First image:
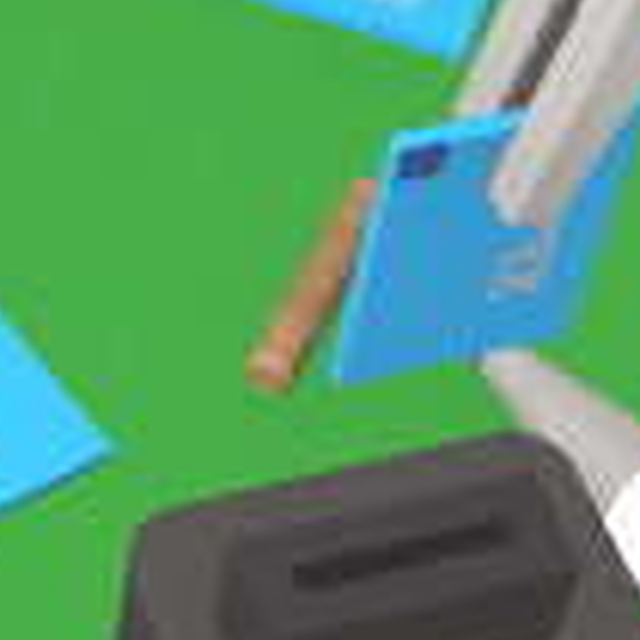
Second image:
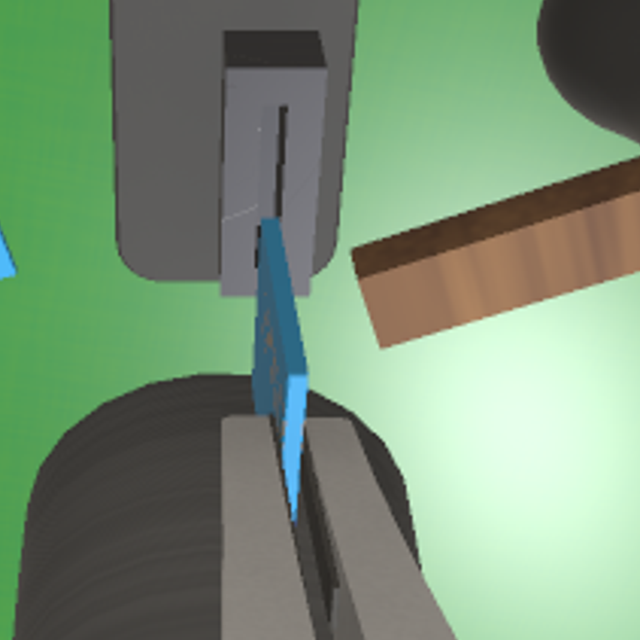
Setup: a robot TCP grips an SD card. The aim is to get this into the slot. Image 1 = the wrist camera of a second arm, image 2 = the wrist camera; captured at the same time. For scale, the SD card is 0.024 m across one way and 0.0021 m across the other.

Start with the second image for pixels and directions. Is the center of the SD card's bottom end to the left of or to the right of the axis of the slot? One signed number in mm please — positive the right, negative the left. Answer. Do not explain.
-2.4
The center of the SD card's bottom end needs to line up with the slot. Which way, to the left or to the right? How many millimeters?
right, 2.4 mm
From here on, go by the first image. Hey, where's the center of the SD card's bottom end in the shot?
(447, 354)
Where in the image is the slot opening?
(406, 554)
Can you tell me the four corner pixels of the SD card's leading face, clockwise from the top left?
(329, 371), (556, 320), (564, 337), (336, 388)
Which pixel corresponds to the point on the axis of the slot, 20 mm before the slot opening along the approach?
(444, 431)
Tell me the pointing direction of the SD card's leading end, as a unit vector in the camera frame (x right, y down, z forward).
[-0.05, 0.47, 0.88]
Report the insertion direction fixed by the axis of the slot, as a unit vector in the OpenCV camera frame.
[-0.04, 0.50, 0.87]
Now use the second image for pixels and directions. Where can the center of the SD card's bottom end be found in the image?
(264, 303)
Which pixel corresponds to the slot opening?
(270, 189)
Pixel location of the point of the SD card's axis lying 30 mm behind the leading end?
(288, 455)
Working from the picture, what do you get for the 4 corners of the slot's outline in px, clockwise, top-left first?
(262, 104), (287, 104), (278, 268), (254, 268)
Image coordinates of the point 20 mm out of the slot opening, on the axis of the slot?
(279, 262)
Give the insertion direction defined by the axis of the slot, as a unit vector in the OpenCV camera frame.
[0.00, -0.62, 0.78]
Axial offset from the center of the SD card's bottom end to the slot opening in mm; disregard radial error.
28.9 mm
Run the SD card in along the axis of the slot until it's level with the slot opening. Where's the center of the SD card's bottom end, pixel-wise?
(253, 193)
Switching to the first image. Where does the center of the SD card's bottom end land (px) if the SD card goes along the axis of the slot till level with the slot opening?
(393, 538)
